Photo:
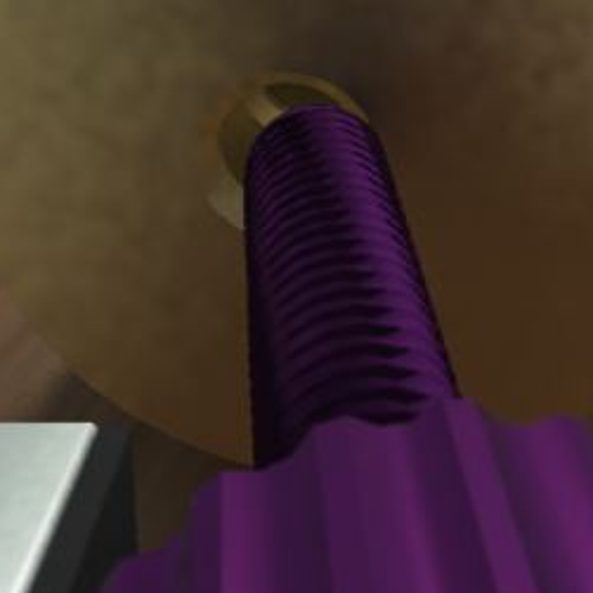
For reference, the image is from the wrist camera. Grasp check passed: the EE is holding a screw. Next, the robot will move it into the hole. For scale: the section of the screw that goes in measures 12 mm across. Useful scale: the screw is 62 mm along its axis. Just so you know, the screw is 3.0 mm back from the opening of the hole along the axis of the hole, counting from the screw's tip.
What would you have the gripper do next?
Tilt the screw's tail end 9.9° to the left and 3.6° further from the camera, pivoting on its tip. Shift the screw 3 mm to the left and 1 mm further from the camera. Then push it straight in.
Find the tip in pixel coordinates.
(314,167)
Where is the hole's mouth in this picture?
(286,158)
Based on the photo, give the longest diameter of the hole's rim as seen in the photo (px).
146 px
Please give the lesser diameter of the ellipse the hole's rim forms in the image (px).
133 px
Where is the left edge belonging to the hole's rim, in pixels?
(214,141)
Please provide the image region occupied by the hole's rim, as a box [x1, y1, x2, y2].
[213, 90, 358, 223]
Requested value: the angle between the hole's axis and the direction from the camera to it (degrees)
27.2°
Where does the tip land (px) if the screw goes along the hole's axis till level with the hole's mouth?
(318,151)
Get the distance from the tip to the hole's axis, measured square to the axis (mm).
3 mm
